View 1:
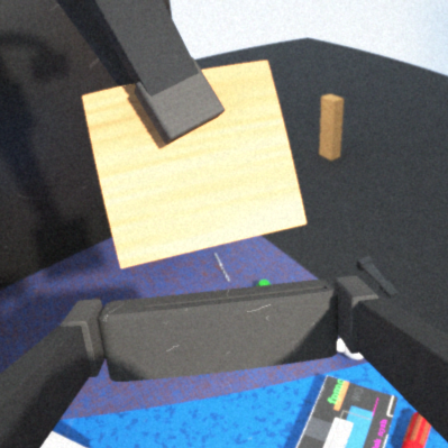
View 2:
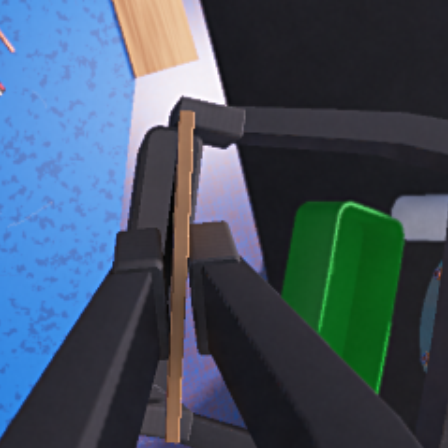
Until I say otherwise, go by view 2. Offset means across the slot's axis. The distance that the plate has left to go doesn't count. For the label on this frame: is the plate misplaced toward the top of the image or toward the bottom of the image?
Bottom
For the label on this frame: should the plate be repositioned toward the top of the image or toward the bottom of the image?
Top
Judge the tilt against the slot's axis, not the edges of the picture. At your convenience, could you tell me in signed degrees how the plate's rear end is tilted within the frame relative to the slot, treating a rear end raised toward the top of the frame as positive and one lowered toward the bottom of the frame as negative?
-7°
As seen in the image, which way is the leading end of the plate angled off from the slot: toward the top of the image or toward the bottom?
top
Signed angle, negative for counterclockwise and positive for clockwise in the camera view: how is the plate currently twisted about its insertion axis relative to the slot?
-5°
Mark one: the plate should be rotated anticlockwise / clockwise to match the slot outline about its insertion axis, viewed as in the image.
clockwise
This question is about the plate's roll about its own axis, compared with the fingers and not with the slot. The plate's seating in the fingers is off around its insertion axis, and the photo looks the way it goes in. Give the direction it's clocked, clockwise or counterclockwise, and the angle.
clockwise, 8°
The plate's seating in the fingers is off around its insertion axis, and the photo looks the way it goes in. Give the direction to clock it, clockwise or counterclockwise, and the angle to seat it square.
counterclockwise, 8°
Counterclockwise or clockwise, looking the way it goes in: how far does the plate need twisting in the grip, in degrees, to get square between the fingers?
counterclockwise, 8 degrees
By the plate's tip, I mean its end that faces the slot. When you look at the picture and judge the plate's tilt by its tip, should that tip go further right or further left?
The tip should go further left.
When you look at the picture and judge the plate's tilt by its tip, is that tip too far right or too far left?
The tip is too far right.
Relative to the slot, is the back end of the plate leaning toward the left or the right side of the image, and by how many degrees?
Toward the left side, 7 degrees
